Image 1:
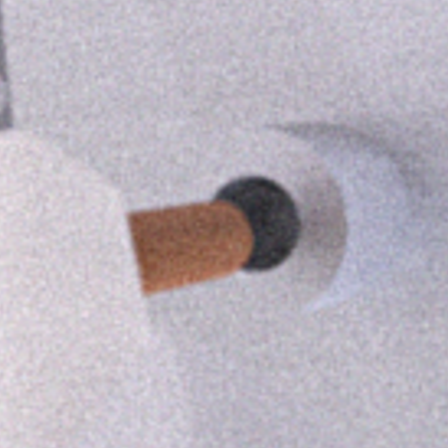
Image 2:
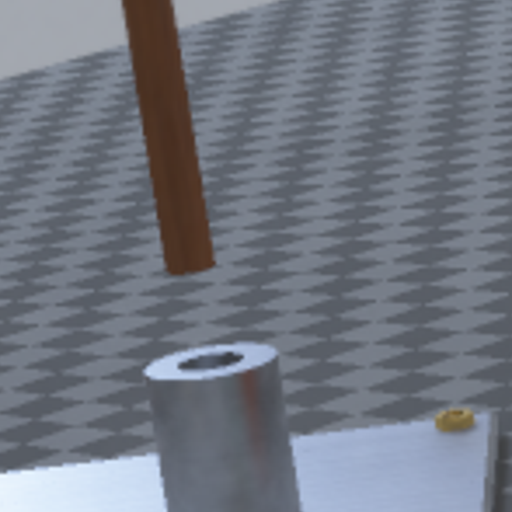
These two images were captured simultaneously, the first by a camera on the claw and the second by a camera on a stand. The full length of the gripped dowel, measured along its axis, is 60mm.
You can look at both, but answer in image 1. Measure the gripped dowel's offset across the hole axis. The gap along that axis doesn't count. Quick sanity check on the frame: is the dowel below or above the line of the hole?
Below
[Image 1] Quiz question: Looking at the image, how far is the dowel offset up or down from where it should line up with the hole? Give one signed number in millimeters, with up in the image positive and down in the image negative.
-0.7 mm
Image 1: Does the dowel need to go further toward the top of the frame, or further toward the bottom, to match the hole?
Further toward the top
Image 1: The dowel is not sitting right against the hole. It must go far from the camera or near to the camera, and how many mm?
Far from the camera, by 0.6 mm.
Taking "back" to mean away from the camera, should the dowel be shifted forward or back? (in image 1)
back
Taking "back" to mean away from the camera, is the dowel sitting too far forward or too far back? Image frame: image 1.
too far forward
